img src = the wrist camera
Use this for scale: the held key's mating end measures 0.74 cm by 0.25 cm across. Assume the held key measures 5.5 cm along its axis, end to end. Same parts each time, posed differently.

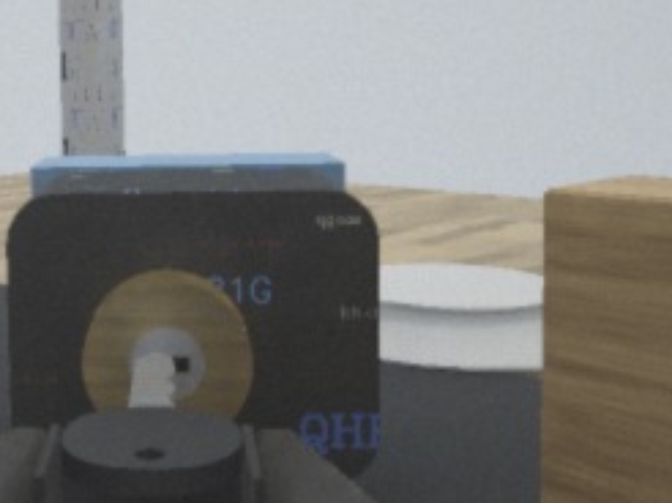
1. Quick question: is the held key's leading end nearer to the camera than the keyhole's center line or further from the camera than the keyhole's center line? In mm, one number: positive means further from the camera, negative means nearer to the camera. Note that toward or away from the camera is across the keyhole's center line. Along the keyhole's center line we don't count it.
-1
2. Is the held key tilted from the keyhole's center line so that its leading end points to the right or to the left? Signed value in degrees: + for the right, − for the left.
0

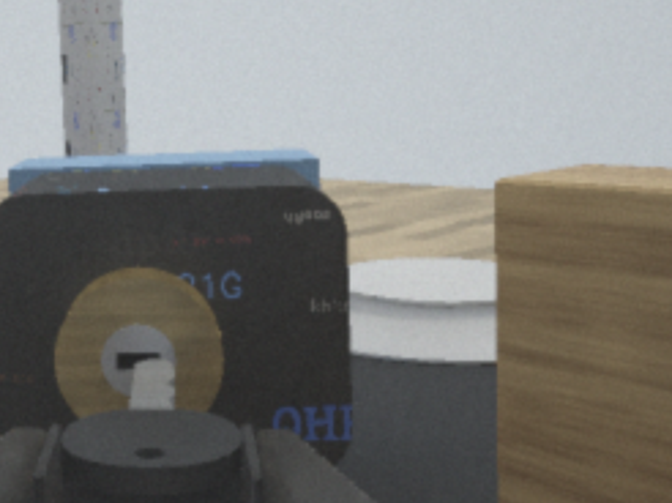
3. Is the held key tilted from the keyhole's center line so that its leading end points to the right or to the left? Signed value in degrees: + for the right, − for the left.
0

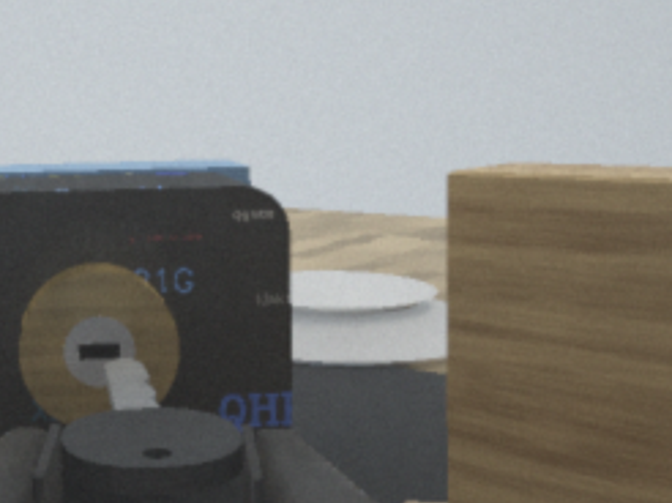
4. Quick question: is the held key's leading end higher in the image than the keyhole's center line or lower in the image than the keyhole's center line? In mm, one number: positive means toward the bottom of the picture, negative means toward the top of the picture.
0
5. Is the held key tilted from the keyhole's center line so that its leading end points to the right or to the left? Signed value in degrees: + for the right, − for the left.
0

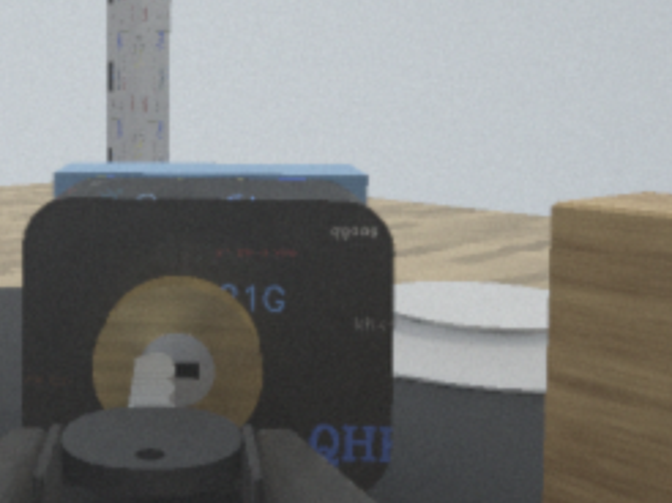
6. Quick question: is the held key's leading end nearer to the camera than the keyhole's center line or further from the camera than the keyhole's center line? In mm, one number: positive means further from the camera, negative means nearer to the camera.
-1
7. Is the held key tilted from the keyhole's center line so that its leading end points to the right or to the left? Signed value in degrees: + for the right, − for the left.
-3

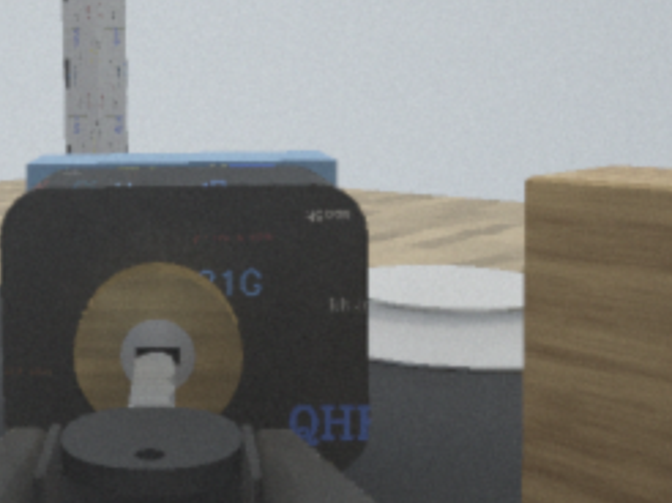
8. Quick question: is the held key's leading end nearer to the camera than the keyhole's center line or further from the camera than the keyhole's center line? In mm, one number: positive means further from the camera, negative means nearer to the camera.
0
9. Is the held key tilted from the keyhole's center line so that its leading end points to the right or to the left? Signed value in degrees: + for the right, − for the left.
0

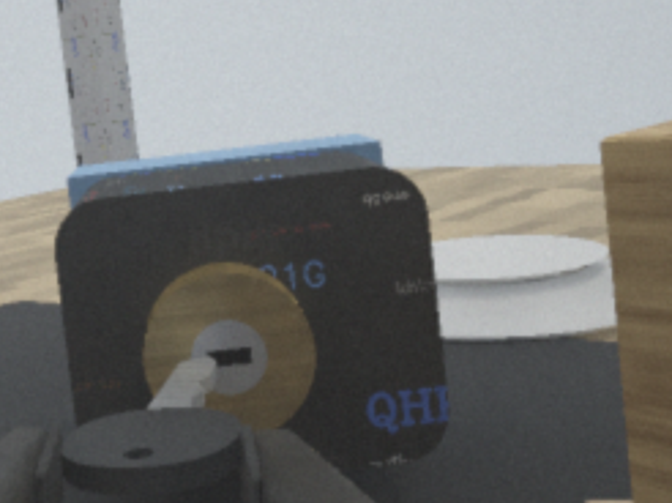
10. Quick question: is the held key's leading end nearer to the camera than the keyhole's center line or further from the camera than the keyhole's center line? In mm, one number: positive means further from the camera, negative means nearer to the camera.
0
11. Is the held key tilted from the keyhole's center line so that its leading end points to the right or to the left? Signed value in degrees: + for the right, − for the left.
11

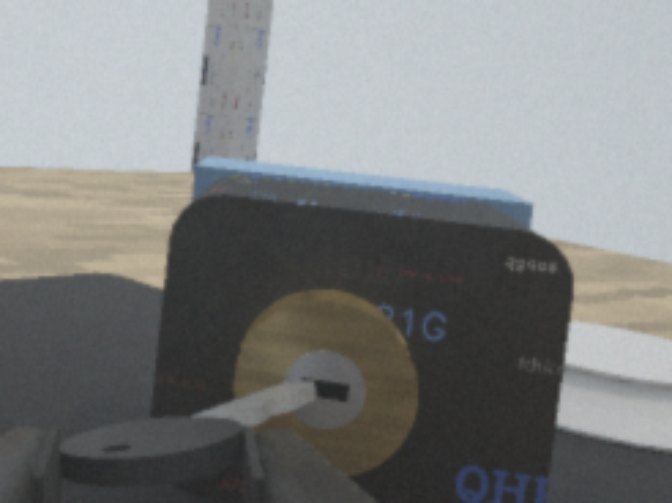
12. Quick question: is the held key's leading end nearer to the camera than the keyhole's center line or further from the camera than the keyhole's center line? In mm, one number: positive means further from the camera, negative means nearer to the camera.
-1
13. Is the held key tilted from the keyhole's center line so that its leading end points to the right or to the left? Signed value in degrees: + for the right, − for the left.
29

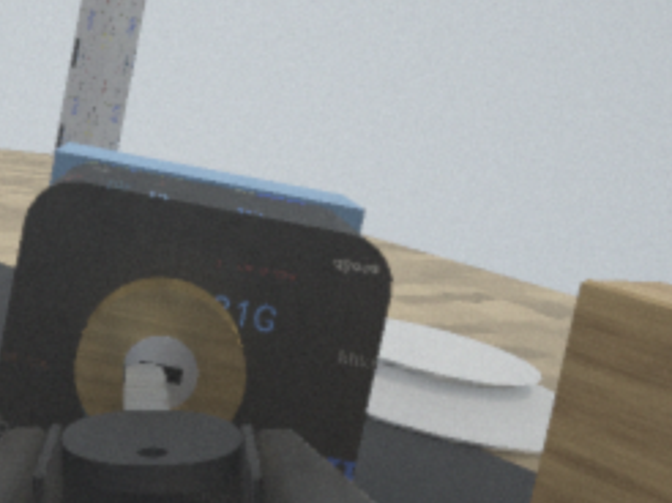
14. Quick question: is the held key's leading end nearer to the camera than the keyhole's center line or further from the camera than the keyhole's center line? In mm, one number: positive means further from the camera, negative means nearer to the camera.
0
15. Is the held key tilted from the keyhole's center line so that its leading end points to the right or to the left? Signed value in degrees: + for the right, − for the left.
-2
